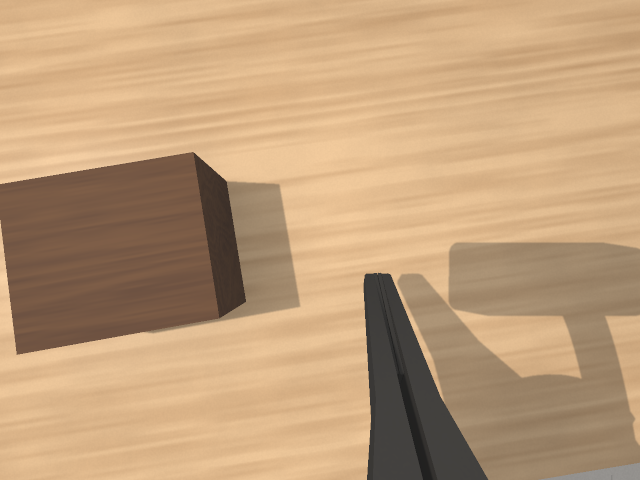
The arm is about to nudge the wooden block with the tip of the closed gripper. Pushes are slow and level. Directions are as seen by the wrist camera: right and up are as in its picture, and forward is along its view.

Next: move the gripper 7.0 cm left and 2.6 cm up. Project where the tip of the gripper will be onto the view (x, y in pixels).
(168, 201)

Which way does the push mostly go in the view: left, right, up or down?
left

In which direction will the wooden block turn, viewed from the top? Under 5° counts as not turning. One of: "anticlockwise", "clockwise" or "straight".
anticlockwise
